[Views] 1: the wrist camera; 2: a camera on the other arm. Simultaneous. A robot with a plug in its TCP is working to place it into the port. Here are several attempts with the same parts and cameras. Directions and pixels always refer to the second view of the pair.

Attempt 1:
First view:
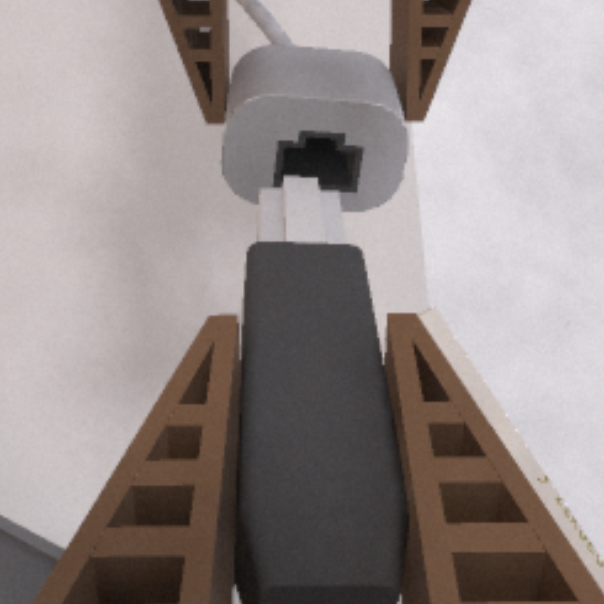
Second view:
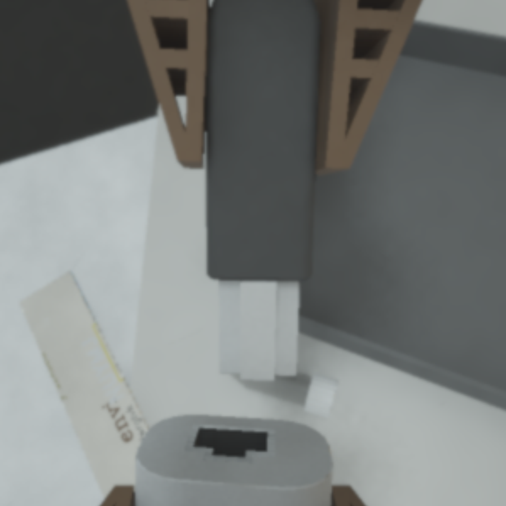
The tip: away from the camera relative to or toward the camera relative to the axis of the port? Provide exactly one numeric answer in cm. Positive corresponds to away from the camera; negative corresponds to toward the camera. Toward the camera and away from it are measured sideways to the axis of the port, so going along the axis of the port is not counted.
-0.2
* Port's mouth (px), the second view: (231, 439)
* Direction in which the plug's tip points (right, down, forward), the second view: [0.00, 0.98, 0.21]
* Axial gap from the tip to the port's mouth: 1.3 cm

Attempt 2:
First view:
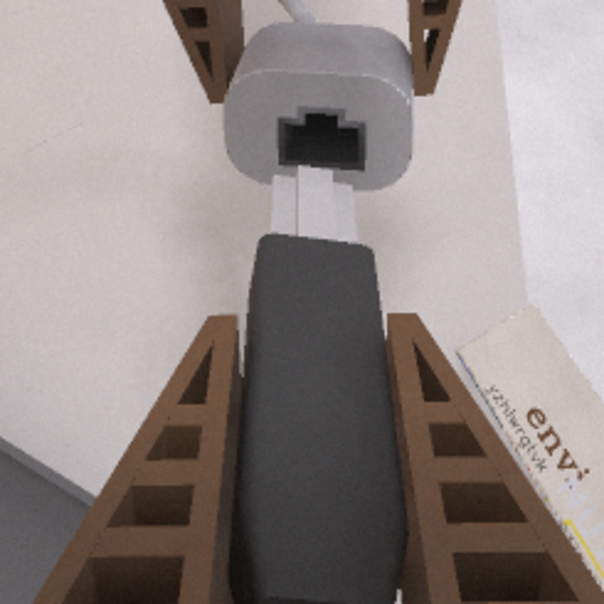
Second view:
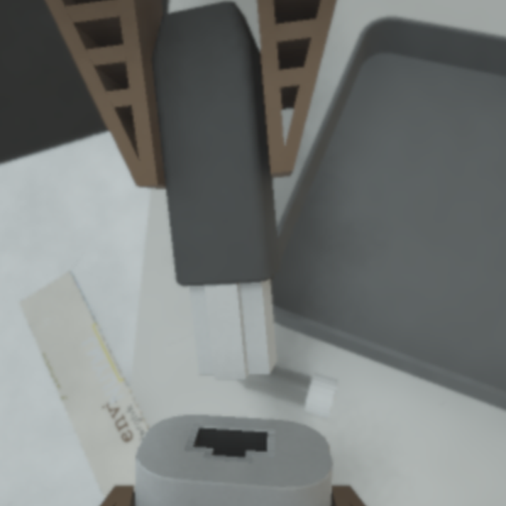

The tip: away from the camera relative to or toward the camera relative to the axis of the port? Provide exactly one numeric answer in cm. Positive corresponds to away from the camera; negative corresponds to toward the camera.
0.1
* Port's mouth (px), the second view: (231, 439)
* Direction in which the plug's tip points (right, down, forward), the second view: [0.10, 0.99, 0.14]
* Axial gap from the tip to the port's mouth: 1.2 cm

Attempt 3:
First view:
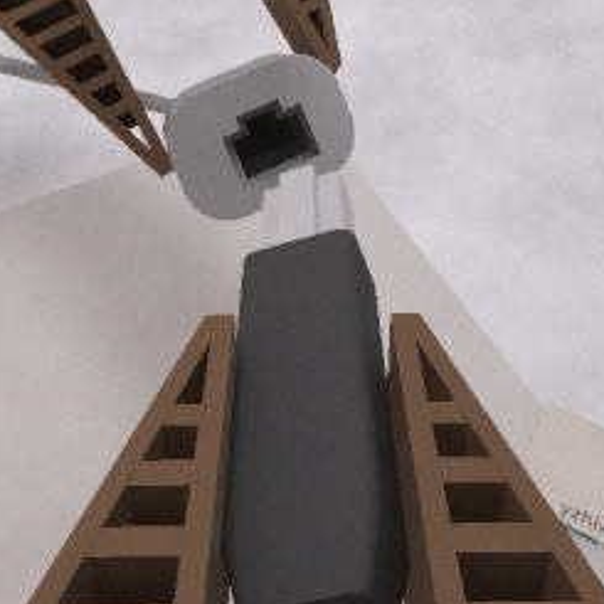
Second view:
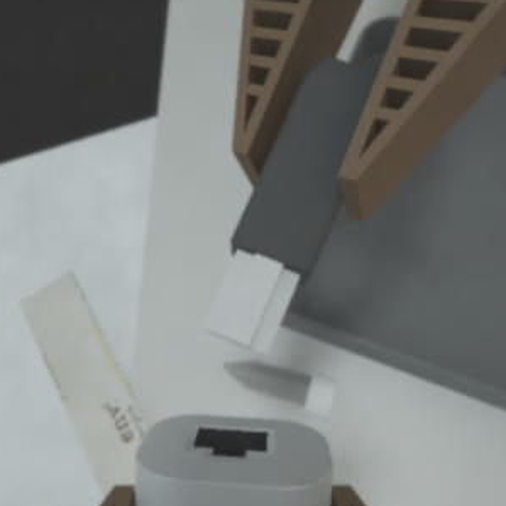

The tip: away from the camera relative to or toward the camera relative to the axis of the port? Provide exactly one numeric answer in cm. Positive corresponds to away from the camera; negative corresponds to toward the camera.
0.6
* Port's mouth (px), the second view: (231, 439)
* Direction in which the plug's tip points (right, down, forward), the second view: [-0.40, 0.90, -0.17]
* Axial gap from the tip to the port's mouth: 1.5 cm

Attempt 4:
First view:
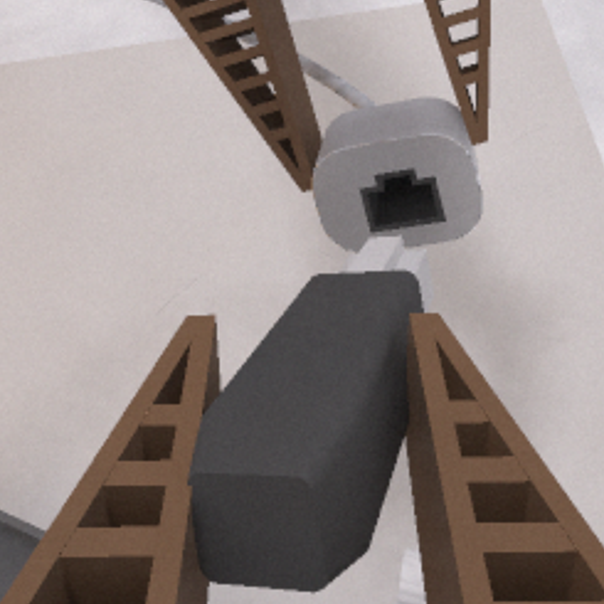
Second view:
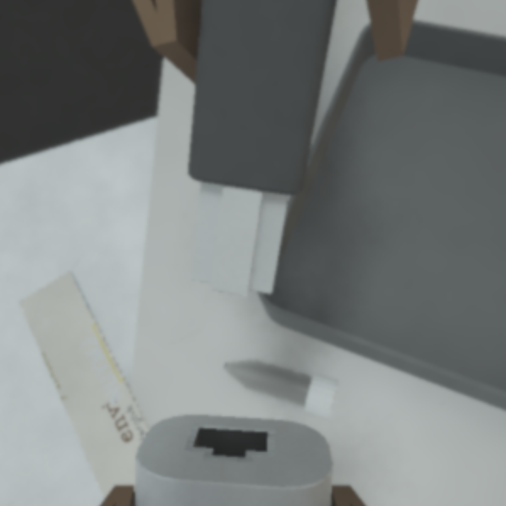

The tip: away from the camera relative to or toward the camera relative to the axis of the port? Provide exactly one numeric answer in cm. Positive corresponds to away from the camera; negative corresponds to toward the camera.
-0.4
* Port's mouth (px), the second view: (231, 439)
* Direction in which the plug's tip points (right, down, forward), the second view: [-0.12, 0.90, 0.41]
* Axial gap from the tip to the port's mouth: 2.8 cm

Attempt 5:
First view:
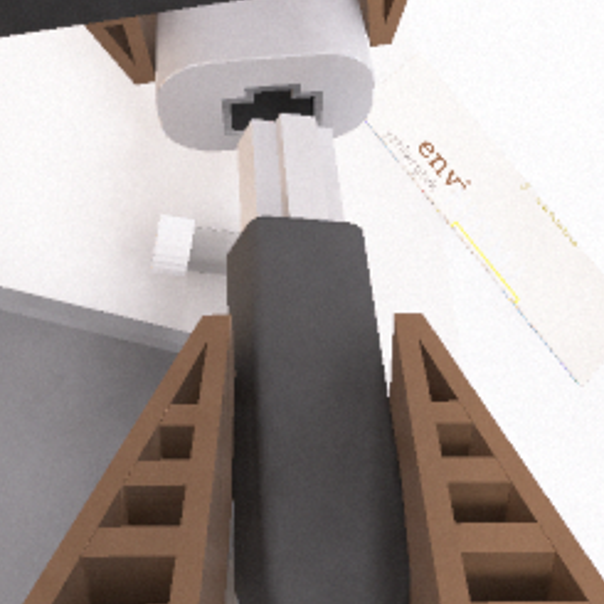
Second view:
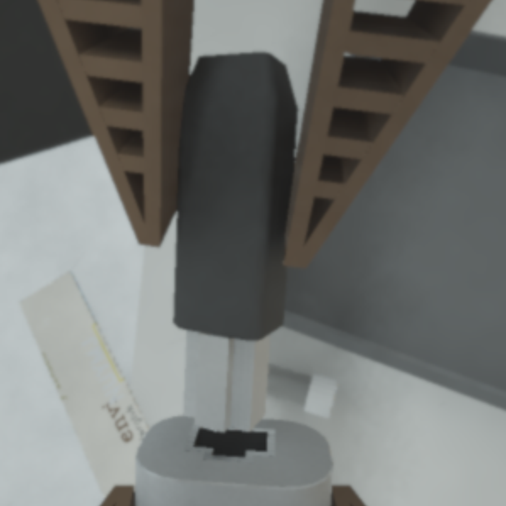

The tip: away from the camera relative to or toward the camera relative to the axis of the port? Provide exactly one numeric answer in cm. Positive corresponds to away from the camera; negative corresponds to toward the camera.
-0.1
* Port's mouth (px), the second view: (231, 439)
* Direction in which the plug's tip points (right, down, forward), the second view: [-0.05, 0.99, 0.16]
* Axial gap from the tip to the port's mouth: 0.4 cm

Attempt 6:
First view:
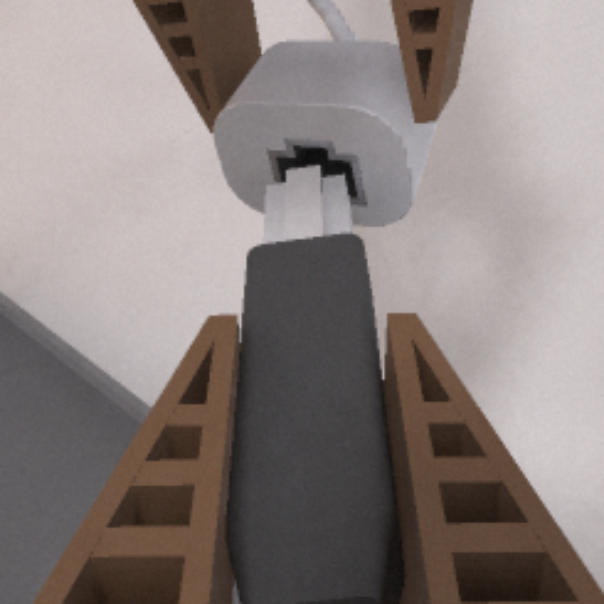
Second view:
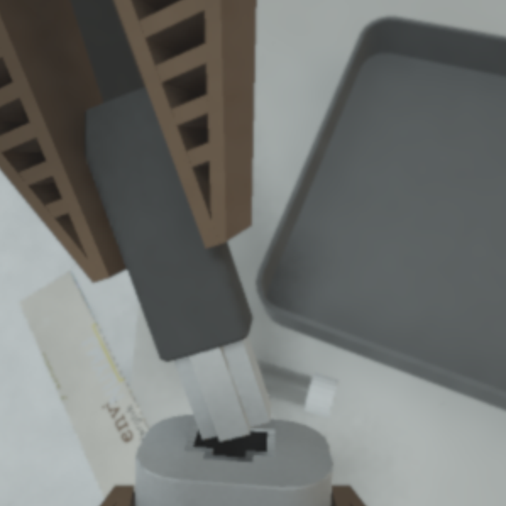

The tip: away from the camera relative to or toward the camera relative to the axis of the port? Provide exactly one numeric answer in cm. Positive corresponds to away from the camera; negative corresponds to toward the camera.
0.2
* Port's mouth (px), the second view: (231, 439)
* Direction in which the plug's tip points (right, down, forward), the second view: [0.32, 0.94, 0.14]
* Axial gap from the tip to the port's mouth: 0.2 cm
